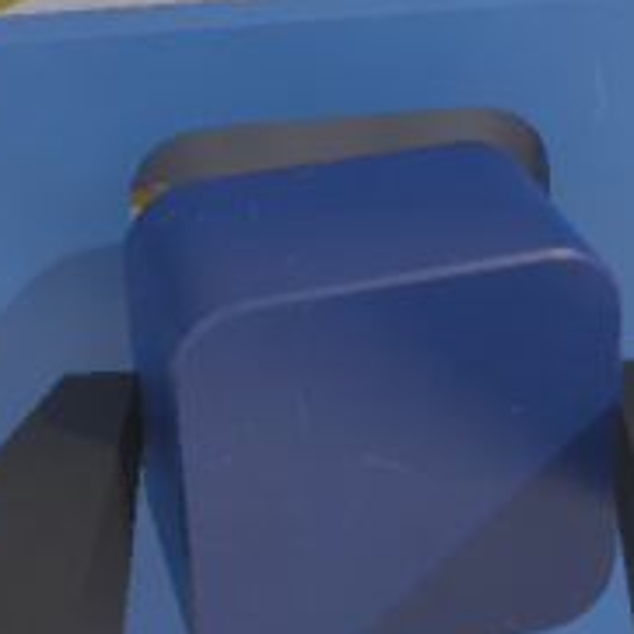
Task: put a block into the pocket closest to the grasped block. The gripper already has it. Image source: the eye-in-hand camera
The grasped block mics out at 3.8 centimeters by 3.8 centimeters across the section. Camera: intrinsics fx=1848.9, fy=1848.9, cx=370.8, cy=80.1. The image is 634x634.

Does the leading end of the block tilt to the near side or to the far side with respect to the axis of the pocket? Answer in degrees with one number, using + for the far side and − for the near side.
1
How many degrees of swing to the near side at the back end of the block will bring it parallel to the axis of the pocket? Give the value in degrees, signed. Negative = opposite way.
-1
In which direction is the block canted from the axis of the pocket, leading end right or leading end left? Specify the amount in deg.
Left, 9°
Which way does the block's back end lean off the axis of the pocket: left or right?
Right
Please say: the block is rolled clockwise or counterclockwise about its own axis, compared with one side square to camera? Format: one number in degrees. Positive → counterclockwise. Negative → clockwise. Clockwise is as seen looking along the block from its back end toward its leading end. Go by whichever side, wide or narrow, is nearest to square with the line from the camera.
-22
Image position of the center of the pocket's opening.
(345,300)
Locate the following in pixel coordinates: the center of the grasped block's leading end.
(334,342)
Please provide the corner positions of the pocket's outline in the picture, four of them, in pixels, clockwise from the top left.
(122,133), (551,98), (544,448), (154,489)
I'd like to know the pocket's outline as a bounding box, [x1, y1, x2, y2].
[122, 98, 551, 489]
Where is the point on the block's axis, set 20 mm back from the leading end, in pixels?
(396,458)
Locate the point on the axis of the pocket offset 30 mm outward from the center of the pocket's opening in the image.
(391,492)
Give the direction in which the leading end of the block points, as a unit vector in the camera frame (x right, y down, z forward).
[-0.28, -0.36, 0.89]
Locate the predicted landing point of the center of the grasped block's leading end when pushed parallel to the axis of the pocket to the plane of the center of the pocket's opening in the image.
(327,307)
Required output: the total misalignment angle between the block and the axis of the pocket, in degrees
9°
